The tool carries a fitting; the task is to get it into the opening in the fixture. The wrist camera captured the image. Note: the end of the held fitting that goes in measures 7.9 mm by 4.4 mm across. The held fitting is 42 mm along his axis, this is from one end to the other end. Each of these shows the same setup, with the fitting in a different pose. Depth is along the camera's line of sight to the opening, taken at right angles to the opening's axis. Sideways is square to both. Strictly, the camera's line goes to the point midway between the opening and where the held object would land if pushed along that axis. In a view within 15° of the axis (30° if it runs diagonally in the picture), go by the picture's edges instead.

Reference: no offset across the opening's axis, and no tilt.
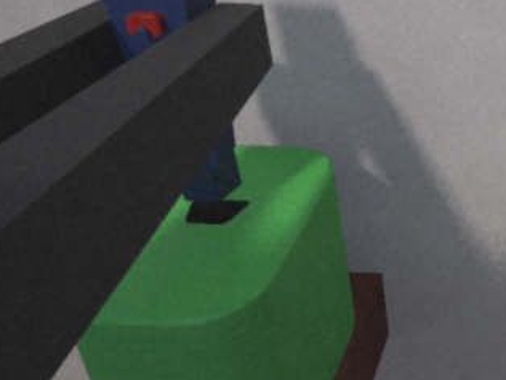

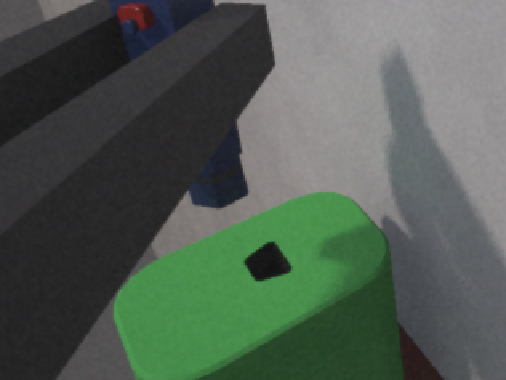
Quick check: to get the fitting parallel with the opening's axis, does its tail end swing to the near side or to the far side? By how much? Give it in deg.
7° to the near side
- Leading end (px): (218, 198)
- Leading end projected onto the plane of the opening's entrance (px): (236, 277)
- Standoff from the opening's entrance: 15.7 mm

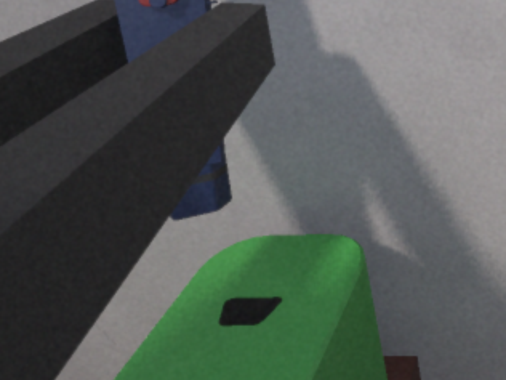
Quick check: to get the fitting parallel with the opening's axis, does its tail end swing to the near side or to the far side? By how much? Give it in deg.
17° to the near side
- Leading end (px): (198, 211)
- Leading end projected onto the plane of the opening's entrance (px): (230, 321)
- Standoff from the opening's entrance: 19.9 mm

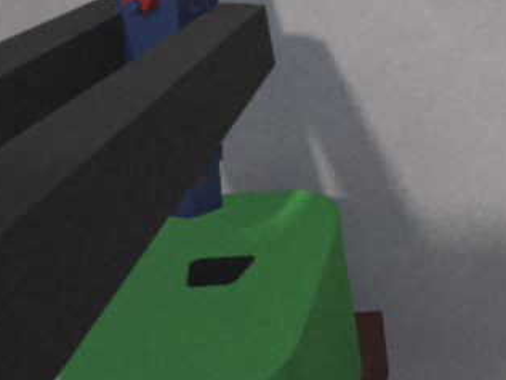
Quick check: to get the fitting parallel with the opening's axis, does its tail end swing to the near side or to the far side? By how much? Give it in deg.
17° to the near side
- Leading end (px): (188, 211)
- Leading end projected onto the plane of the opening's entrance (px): (201, 260)
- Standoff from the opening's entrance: 9.1 mm

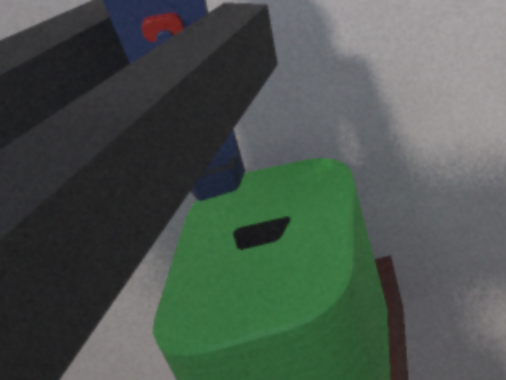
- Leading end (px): (218, 187)
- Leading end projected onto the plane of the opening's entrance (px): (239, 241)
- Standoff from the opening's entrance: 11.6 mm
